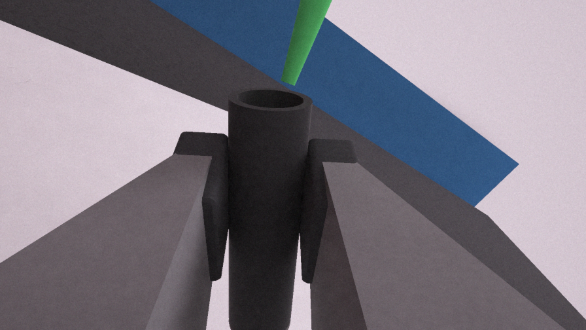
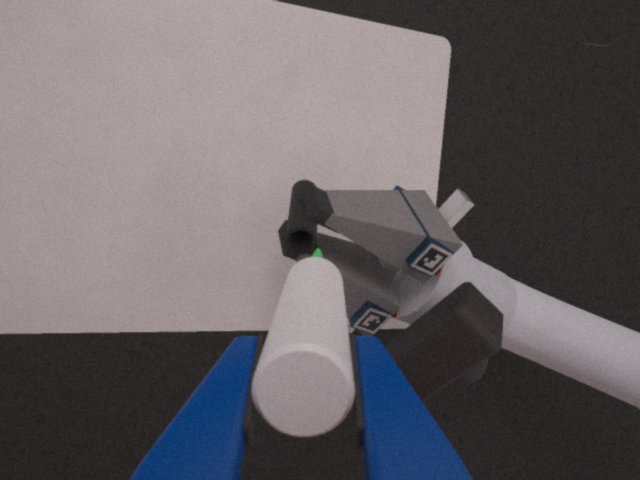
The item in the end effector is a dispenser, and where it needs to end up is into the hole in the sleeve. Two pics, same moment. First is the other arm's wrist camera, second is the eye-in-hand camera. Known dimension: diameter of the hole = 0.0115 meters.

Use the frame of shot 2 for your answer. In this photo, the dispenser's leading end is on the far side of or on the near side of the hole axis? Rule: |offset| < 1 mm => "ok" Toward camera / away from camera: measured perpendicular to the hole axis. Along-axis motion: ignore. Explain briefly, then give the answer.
Shot 2: tip at [318, 250], hole at [301, 241]
Shot 1: tip at [287, 83], hole at [270, 98]
Let g be the gap along the axis, d the offset away from shot 2's camera, and s the offset to the right in shot 2
s ≈ 7.7 mm
In shot 2 it looks 3.8 mm out along the axis: 0.52 g + 0.85 d - 0.03 s = 3.8
In shot 1 it looks 2.3 mm out along the axis: 0.96 g - 0.14 d - 0.22 s = 2.3
Solving: g = 4.5 mm, d = 2.0 mm
So: far side

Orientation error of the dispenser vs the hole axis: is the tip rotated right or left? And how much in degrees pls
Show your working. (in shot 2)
Tip at [318, 250]
50 mm back along its center line: [314, 283]
If it were straight, that would be at [317, 327]
The difference has a component of 5.0 px left
At about 2.93 px/mm, that's 5.0 / 2.93 = 1.7 mm
Its rear end leans asin(1.7 / 50) = 2° that way, so its tip points right
So: right, 2 deg

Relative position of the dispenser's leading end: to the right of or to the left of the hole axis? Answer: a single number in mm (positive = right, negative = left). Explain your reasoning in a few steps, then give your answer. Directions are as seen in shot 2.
Tip at [318, 250], hole at [301, 241]
Gap along the axis ≈ 4.5 mm
Pushed straight in, it lands at [318, 245]
Its miss has a component of 17.1 px right
Scale that way ≈ 2.21 px/mm
Offset = 17.1 / 2.21 = 7.7 mm
So: 7.7

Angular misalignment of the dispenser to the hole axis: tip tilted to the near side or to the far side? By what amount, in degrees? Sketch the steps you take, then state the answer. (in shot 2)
Tip at [318, 250]
50 mm back along its center line: [314, 283]
If it were straight, that would be at [317, 327]
The difference has a component of 38.9 px to the near side
At about 2.29 px/mm, that's 38.9 / 2.29 = 17.0 mm
Its rear end leans asin(17.0 / 50) = 20° that way, so its tip points to the far side
So: far side, 20 deg

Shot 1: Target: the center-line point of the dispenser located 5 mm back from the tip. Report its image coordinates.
[298, 49]

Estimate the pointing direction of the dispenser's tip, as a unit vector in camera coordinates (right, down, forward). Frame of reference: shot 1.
[-0.33, 0.92, 0.20]

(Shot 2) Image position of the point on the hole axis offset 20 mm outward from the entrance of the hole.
[299, 266]

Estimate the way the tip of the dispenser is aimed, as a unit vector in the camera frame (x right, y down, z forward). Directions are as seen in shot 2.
[0.02, -0.19, 0.98]

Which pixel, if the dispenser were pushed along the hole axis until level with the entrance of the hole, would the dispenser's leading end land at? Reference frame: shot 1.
[285, 112]

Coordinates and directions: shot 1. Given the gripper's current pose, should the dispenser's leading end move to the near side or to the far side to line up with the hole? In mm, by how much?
far side, 7.5 mm

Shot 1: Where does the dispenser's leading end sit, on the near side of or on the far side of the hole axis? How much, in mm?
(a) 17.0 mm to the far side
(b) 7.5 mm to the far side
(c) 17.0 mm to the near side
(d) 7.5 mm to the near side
d
